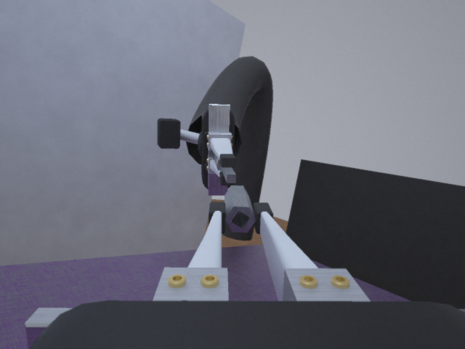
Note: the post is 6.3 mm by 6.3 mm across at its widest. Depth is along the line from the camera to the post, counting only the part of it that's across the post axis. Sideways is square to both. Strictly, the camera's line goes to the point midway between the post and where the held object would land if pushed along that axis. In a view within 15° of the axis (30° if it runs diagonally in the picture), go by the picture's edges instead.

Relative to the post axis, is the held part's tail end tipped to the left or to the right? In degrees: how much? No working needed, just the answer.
left, 4°

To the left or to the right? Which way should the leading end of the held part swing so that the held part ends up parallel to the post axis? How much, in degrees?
left, 4°

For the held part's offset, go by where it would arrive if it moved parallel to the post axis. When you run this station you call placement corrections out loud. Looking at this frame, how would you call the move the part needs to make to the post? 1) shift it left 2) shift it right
2

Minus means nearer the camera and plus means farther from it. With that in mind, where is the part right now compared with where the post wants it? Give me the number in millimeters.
+2.9 mm

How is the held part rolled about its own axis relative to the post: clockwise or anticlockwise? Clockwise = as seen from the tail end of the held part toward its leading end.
clockwise

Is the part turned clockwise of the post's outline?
Yes.
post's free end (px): (231, 178)
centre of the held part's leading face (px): (236, 195)
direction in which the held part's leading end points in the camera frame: [-0.03, -0.21, 0.98]

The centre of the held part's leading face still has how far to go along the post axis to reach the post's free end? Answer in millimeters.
Can't tell exactly from this far: probably 21 to 45 mm. A closer look would settle it.
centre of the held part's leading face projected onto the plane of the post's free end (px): (231, 183)
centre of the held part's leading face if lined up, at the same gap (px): (237, 190)
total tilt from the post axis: 5°
